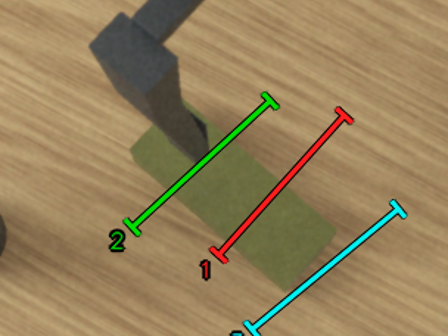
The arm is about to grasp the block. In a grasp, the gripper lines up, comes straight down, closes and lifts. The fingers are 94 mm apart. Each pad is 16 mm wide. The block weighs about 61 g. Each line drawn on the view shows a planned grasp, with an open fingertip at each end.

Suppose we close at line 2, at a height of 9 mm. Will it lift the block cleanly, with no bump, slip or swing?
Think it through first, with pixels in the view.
Open fingertips: (132, 227) and (270, 100)
Way in: clear.
The fingers overlap it by 9 mm from their tips.
Width at the pads: 36 mm
Once gripped, the pads press on it head-on.
Weight: about 61 g
Center of mass: (232, 194), 22 mm horizontally from the middle of where it's gripped
The pads can hold that.
Answer: Yes
